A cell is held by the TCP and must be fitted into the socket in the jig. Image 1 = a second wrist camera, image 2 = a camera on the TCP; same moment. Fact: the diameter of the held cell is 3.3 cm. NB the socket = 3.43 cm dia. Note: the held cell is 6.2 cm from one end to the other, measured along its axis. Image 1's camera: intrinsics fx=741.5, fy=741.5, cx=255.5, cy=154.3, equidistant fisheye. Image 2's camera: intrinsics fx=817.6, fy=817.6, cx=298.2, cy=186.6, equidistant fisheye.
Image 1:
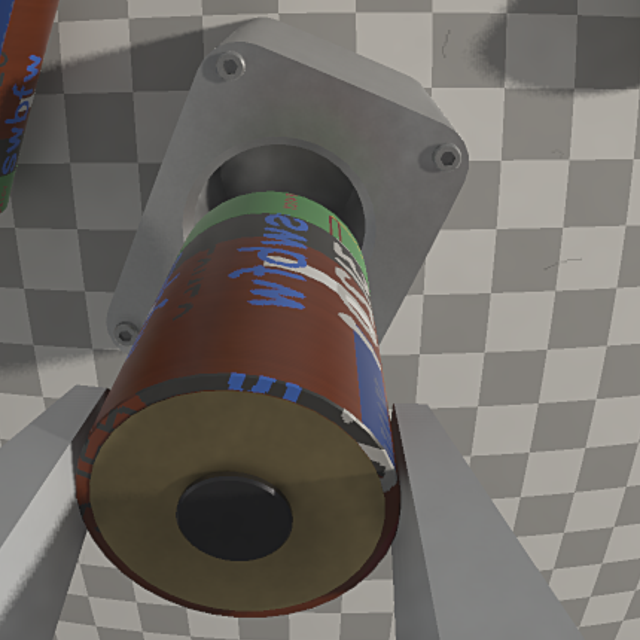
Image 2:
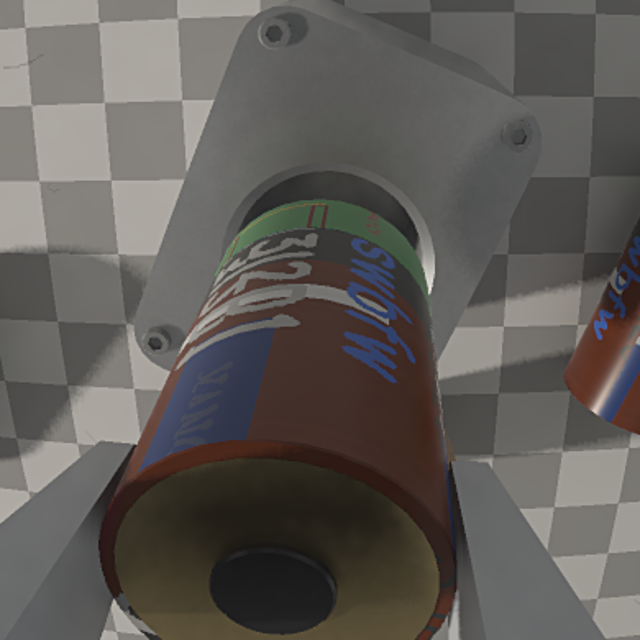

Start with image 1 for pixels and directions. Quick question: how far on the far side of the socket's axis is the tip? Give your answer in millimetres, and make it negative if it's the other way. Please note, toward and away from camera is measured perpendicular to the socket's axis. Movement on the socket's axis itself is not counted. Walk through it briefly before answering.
Image 1: tip at (271, 282), socket at (278, 231)
Image 2: tip at (321, 299), socket at (327, 267)
Let g be the gap along the axis, d the offset away from image 1's camera, and s the offset to the right in image 1
s ≈ 0.1 mm
In image 1 it looks 8.9 mm out along the axis: 0.37 g + 0.93 d = 8.9
In image 2 it looks 5.1 mm out along the axis: 0.36 g - 0.93 d - 0.01 s = 5.1
Solving: g = 19.2 mm, d = 1.9 mm
=> 1.9
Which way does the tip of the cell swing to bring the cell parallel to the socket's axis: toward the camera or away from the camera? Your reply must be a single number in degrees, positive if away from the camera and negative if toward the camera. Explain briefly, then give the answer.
If it were straight, the cell would be seen about 25° from end-on
It's seen about 23° from end-on
Its back end leans 25 - 23 = 2° toward the camera, so its tip points away from the camera
=> -2
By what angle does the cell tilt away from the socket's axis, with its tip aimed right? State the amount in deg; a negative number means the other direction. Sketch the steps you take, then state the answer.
Tip at (271, 282)
50 mm back along its center line: (244, 452)
If it were straight, that would be at (241, 466)
The difference has a component of 1.3 px right
At about 8.9 px/mm, that's 1.3 / 8.9 = 0.1 mm
Its back end leans asin(0.1 / 50) = 0° that way
=> 0
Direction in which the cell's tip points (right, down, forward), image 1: [0.08, -0.22, 0.97]
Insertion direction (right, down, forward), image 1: [0.09, -0.26, 0.96]
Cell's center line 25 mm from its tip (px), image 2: (307, 383)
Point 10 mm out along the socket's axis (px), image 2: (324, 288)
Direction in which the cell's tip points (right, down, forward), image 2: [0.09, -0.30, 0.95]
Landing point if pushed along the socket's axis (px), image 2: (328, 256)
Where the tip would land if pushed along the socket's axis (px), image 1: (277, 240)
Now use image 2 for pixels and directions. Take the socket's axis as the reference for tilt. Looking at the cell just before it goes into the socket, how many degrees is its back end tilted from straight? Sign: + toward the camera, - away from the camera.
-2°
